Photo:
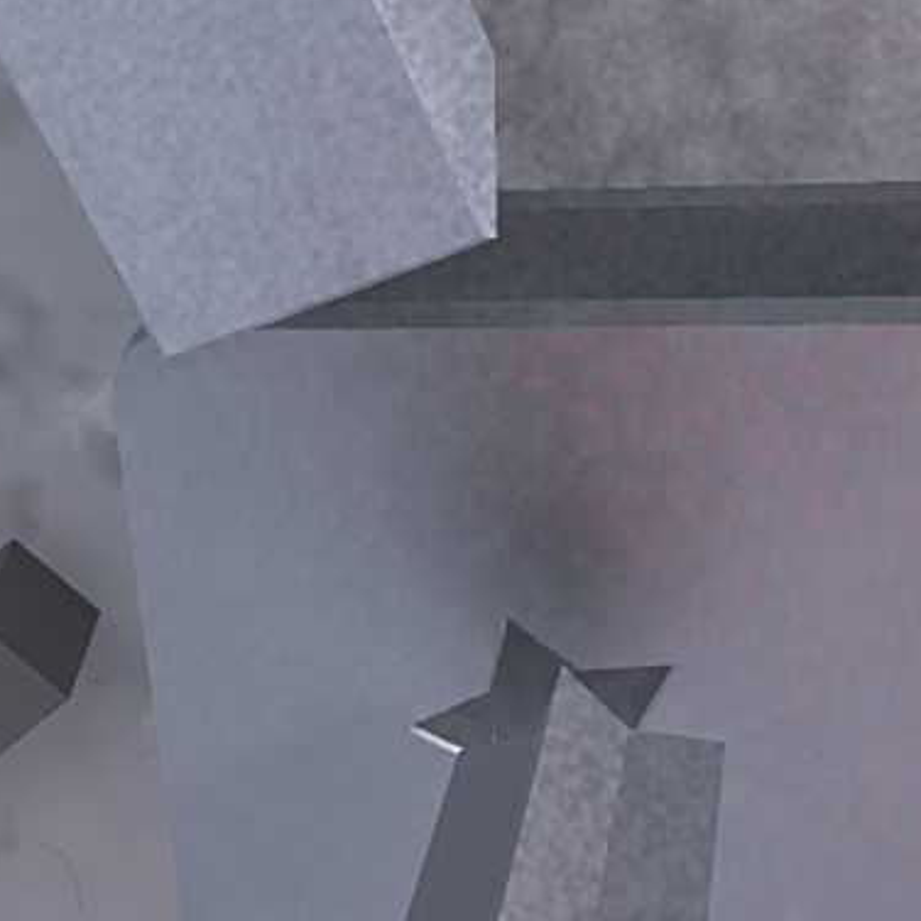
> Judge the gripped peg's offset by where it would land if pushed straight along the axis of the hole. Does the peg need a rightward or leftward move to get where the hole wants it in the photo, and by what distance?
Leftward, 3.3 mm
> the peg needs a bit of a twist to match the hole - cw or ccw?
ccw
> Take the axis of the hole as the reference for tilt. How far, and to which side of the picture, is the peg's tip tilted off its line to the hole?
12° to the right
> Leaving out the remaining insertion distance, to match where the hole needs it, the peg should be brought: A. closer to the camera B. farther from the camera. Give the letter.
B
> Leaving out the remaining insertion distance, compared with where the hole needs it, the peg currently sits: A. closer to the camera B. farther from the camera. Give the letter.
A
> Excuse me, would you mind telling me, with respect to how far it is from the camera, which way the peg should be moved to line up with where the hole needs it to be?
Farther from the camera
